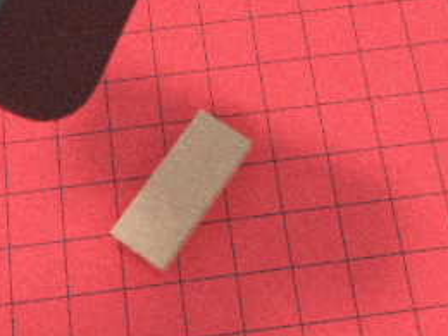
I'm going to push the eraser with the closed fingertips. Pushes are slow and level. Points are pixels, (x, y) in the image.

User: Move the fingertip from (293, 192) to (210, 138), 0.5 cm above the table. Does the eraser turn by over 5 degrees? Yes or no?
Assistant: Yes
